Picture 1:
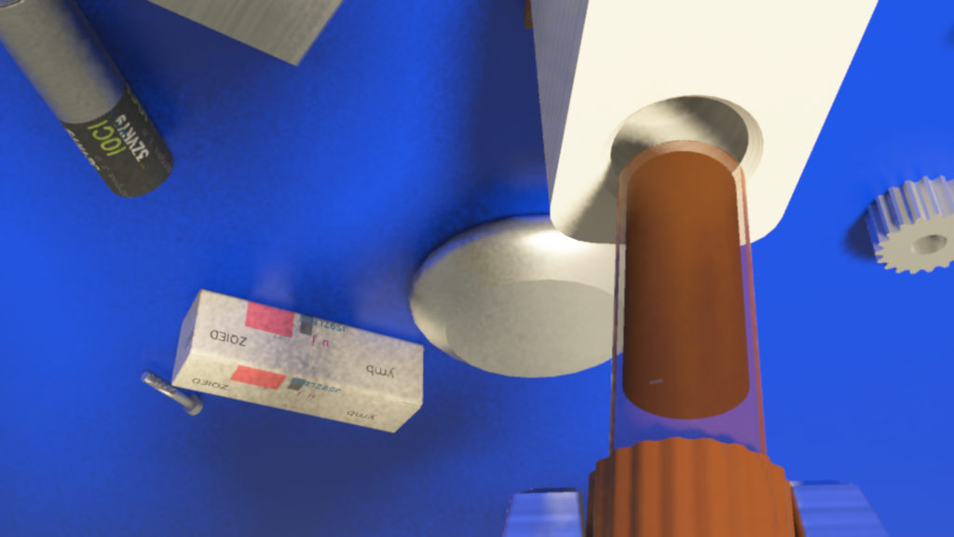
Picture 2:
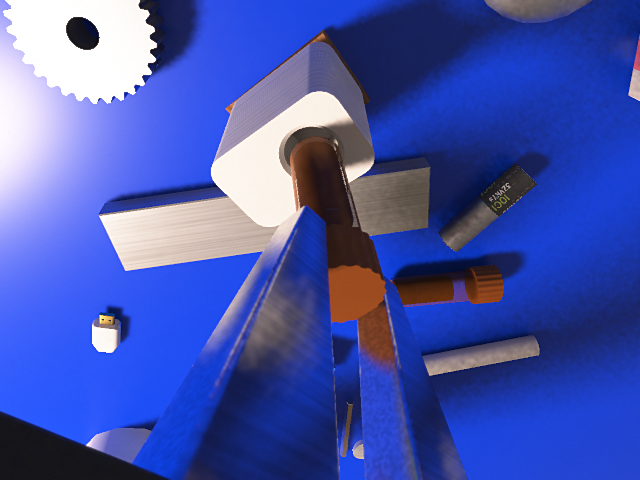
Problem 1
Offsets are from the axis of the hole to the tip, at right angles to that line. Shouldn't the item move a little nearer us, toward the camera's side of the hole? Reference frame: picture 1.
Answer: Yes
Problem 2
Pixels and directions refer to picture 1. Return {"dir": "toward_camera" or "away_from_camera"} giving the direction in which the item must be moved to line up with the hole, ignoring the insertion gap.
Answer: {"dir": "toward_camera"}
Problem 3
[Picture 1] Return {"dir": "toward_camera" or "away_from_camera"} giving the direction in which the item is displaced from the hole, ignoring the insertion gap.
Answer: {"dir": "away_from_camera"}
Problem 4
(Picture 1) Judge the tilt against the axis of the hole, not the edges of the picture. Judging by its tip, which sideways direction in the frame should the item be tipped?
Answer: Left
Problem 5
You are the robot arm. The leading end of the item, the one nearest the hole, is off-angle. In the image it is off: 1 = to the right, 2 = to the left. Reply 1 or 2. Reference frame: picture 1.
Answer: 1
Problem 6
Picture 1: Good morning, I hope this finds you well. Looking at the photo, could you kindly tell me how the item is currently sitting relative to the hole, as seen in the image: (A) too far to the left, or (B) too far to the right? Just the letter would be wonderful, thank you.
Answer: A
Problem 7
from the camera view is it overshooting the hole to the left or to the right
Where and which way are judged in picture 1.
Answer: to the left
